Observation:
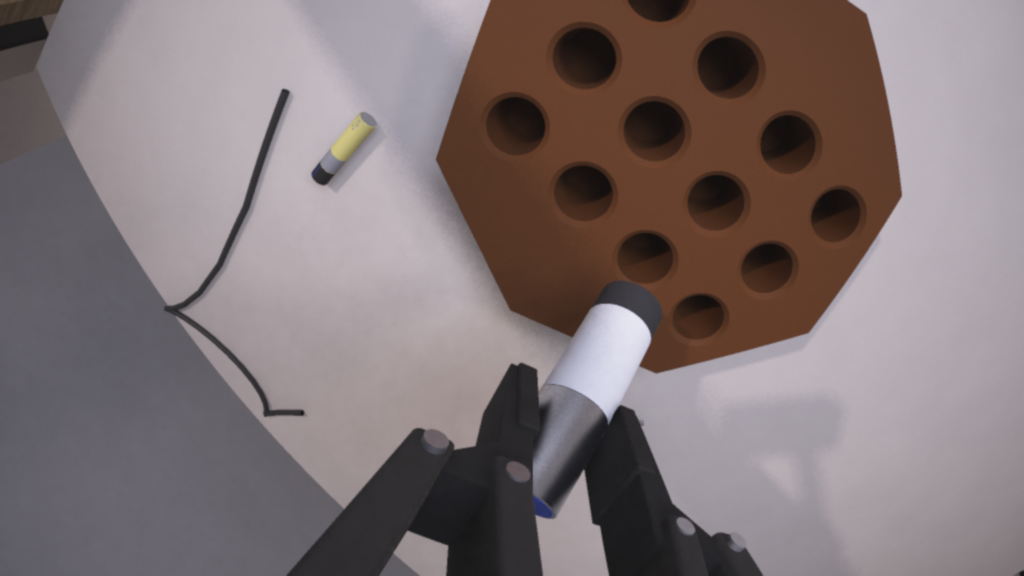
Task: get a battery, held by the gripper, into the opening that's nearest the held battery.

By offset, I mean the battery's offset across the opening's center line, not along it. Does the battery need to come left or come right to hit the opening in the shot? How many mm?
Right, 5 mm
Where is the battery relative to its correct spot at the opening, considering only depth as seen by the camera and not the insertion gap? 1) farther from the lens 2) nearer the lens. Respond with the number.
2
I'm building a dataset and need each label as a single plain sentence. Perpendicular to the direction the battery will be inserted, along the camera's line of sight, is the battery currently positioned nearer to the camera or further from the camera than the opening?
It is positioned nearer to the camera.
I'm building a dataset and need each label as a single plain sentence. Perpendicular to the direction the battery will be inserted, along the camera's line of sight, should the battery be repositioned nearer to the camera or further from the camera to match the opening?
It should be repositioned further from the camera.
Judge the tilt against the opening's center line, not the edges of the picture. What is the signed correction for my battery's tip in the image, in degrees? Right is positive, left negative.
-22°
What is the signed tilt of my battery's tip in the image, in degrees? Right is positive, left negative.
22°
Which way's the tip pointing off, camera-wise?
Toward the camera.
